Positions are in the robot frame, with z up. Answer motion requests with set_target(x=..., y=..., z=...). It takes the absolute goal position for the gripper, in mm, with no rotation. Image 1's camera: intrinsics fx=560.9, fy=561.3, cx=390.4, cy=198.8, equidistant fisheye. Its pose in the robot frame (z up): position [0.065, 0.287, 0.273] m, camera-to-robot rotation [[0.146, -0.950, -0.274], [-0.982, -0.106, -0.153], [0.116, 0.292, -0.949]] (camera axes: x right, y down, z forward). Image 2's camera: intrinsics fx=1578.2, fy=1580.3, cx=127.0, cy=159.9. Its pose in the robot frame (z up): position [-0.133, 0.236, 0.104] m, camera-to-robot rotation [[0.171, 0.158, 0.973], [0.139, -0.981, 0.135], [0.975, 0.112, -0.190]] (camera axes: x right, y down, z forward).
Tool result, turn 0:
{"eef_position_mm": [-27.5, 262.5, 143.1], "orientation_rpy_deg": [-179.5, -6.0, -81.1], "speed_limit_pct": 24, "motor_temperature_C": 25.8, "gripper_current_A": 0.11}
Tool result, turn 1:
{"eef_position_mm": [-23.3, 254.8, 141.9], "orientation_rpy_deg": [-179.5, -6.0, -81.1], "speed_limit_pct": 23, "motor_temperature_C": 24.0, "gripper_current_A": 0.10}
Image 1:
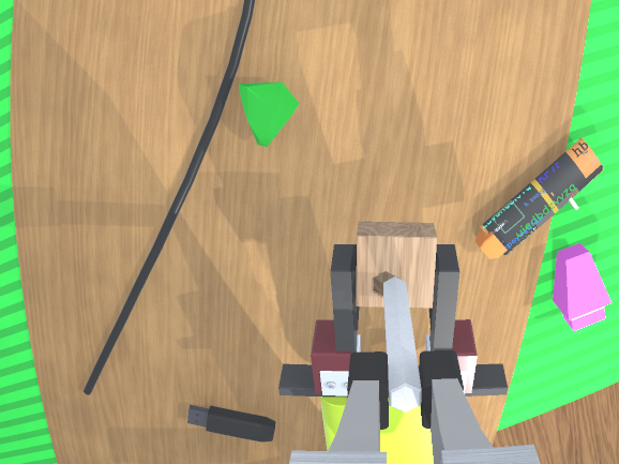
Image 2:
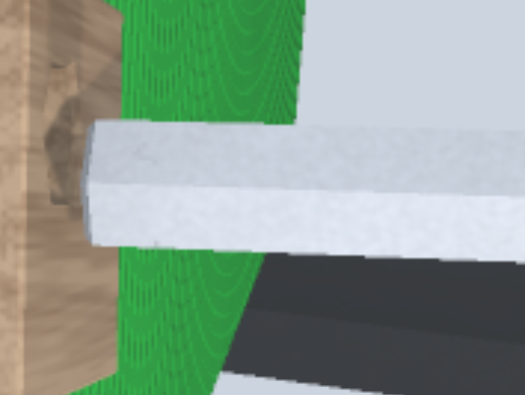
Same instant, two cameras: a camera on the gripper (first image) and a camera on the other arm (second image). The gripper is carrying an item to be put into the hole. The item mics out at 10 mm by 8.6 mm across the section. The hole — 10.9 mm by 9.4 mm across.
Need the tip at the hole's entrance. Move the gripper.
set_target(x=-23.6, y=258.1, z=139.4)

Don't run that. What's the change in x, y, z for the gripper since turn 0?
[4.2, -7.7, -1.2]
